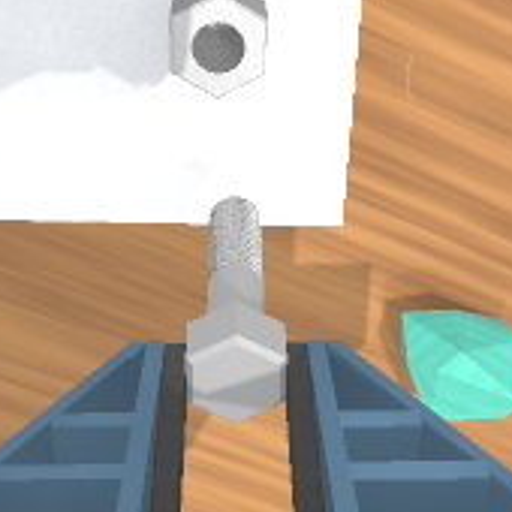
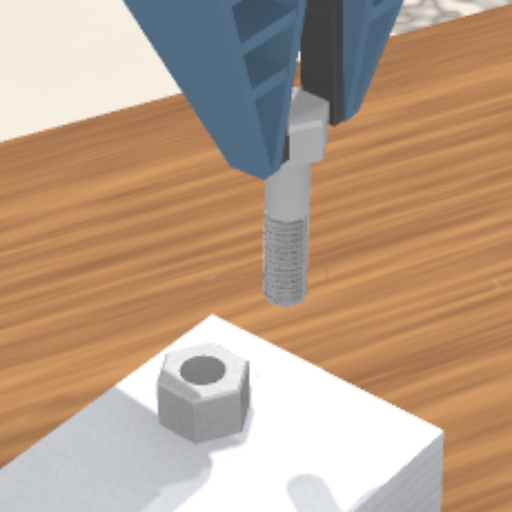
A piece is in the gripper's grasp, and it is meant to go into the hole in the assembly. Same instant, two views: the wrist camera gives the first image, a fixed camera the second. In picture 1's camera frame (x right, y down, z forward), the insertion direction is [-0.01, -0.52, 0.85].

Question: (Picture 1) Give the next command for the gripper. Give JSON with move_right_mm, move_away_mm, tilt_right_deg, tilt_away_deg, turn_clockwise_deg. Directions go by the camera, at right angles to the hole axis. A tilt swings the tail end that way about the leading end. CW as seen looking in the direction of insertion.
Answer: {"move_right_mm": -2.1, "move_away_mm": -13.7, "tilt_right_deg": 0, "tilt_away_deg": -3, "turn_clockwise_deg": 0}
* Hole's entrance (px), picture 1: (218, 47)
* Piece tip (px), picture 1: (234, 216)
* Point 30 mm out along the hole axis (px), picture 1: (215, 151)
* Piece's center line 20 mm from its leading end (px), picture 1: (235, 319)
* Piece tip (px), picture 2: (284, 293)
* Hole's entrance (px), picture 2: (202, 370)
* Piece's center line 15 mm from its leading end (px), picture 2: (287, 203)
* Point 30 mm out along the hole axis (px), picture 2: (194, 195)
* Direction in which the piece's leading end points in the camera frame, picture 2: [0.01, 0.84, 0.55]
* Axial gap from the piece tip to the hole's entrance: 18.6 mm
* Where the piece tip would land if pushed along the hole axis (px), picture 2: (287, 400)
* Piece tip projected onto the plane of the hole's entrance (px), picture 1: (234, 148)
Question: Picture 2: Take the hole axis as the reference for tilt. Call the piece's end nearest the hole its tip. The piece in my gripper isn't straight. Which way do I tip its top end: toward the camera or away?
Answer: Away from the camera.
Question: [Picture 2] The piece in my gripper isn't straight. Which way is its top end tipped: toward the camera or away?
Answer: Toward the camera.
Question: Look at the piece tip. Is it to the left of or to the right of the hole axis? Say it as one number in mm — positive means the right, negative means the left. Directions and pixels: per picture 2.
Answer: 11.7
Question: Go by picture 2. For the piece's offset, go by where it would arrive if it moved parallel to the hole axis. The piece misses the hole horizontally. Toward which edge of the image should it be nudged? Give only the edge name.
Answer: left
